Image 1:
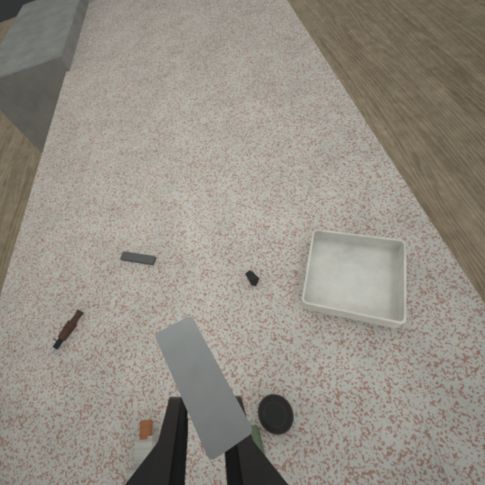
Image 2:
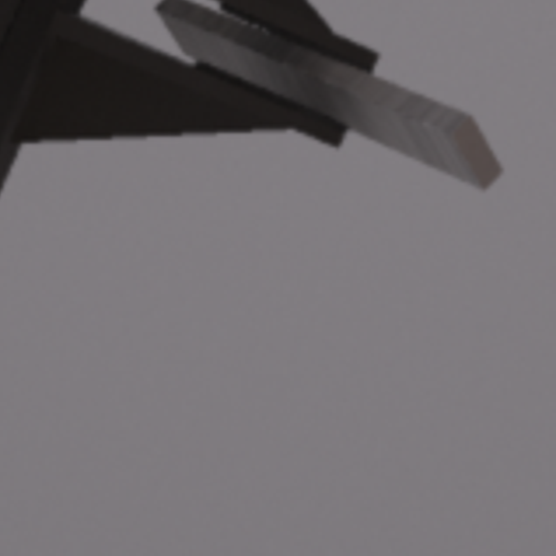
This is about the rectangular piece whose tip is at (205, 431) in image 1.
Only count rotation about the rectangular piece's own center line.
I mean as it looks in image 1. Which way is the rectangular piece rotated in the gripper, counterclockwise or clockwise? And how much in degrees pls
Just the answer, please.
28° counterclockwise
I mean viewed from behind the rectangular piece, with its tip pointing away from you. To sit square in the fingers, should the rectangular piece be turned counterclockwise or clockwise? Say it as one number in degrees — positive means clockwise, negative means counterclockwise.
28
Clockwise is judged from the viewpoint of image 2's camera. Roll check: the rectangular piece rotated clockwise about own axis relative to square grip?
Yes
